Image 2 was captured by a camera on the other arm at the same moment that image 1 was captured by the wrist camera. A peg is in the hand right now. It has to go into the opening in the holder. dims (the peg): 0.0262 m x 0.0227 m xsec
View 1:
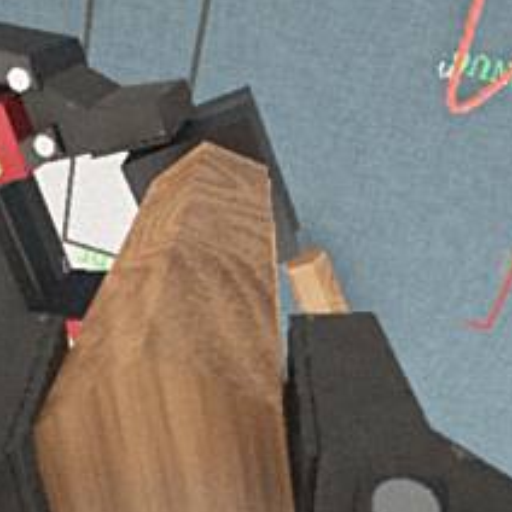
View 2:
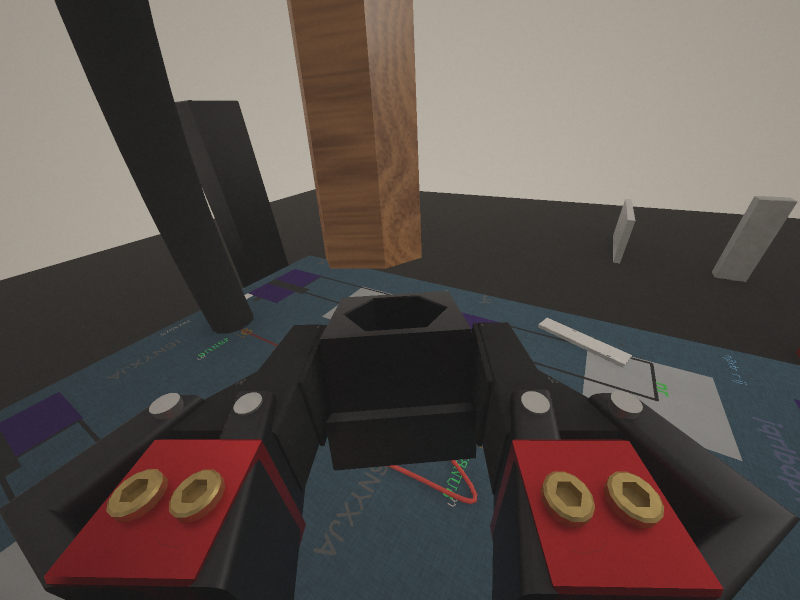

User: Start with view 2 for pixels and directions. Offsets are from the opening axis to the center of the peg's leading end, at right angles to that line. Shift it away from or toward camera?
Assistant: Toward
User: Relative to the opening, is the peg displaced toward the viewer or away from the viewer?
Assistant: Away from the viewer
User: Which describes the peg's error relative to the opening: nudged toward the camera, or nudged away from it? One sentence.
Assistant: It's nudged away from the camera.
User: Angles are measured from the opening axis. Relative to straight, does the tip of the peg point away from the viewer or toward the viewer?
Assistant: away
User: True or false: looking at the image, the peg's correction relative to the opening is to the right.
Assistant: True
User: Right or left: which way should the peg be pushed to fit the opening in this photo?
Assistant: It should be pushed to the right.
